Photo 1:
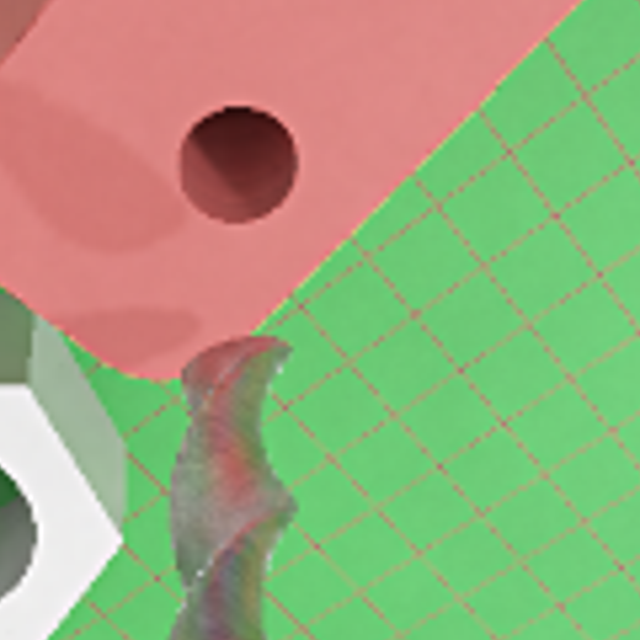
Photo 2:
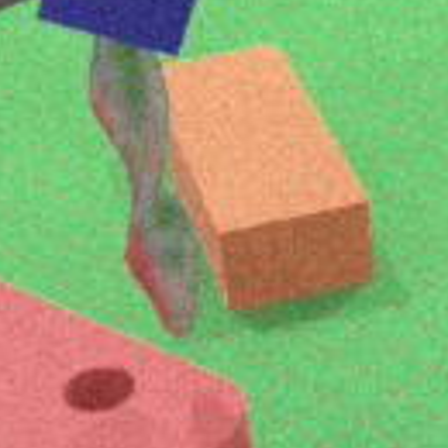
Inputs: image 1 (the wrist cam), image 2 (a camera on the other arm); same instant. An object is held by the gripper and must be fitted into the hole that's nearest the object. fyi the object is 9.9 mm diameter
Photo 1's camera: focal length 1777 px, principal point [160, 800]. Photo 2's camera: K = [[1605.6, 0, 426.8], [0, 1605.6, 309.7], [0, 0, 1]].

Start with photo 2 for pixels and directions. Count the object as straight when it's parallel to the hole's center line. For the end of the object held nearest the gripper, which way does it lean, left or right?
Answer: left

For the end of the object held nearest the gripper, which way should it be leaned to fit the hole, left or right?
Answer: right

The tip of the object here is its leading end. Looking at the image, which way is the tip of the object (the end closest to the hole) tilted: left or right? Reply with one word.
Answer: right

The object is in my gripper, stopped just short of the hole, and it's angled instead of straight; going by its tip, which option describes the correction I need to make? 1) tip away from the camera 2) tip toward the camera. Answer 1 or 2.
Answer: 2

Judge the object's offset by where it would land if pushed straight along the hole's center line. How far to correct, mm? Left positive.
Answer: 12.0 mm
